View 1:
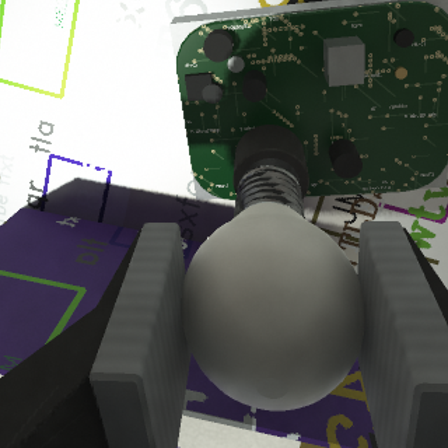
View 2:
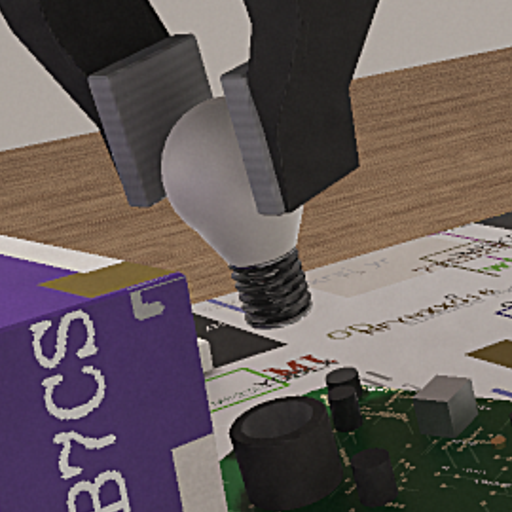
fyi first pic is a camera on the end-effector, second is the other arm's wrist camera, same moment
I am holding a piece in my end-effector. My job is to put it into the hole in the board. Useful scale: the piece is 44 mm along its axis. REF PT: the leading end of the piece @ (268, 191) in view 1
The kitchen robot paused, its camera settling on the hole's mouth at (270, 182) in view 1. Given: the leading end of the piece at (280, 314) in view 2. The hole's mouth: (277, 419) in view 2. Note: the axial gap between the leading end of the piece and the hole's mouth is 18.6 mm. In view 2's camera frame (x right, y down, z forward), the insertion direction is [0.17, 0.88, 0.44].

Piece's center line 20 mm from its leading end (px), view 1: (269, 255)
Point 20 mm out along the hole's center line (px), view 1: (273, 230)
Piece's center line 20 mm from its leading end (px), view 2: (252, 221)
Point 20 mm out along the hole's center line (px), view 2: (251, 329)
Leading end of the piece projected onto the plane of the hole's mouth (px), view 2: (302, 396)
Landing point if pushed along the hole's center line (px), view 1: (267, 151)

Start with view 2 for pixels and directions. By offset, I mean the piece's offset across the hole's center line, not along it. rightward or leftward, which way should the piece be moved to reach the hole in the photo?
leftward

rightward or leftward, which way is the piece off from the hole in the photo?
rightward

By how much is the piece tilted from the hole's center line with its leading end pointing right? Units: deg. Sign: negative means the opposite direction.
1.5

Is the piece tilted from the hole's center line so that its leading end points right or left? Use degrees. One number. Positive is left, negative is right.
-1.5

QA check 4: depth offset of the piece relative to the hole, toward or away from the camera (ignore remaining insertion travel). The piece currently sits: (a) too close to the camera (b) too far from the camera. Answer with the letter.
b
